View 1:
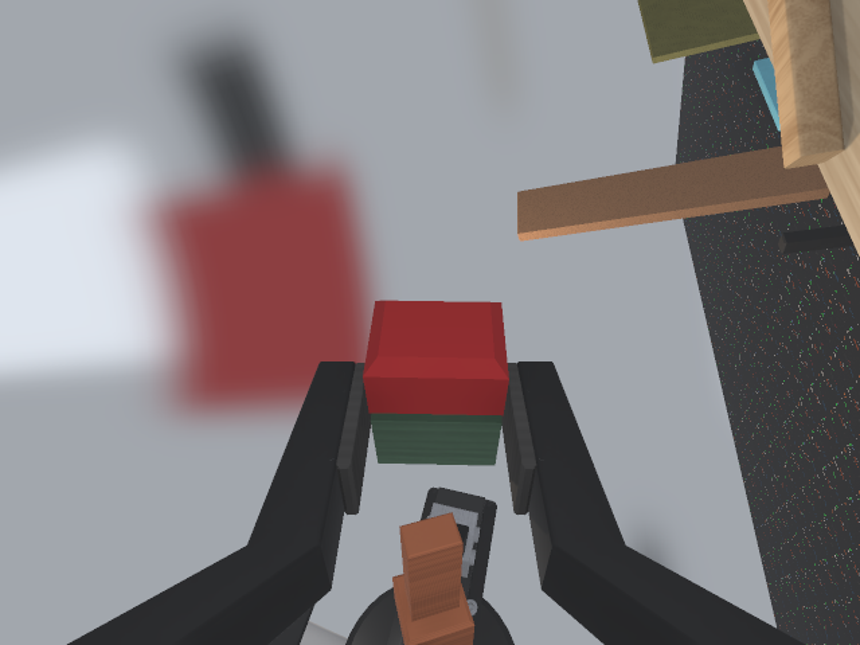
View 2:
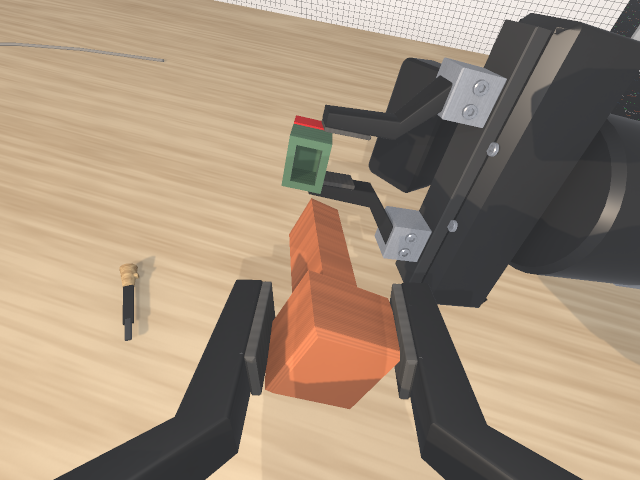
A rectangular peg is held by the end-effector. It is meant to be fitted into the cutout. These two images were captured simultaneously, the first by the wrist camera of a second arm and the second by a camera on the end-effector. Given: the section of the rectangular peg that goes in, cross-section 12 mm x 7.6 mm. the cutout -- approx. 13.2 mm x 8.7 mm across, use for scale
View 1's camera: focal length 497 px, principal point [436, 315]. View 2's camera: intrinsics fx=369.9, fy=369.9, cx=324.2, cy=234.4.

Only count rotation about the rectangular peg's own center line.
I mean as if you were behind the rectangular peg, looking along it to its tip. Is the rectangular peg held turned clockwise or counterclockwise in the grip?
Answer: clockwise
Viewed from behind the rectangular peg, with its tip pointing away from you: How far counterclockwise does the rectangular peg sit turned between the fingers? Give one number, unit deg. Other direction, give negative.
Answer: -30
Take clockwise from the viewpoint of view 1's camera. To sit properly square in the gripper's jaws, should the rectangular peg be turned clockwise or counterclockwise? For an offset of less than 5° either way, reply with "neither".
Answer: clockwise
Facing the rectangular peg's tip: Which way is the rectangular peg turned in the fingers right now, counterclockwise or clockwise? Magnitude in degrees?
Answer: counterclockwise, 30°
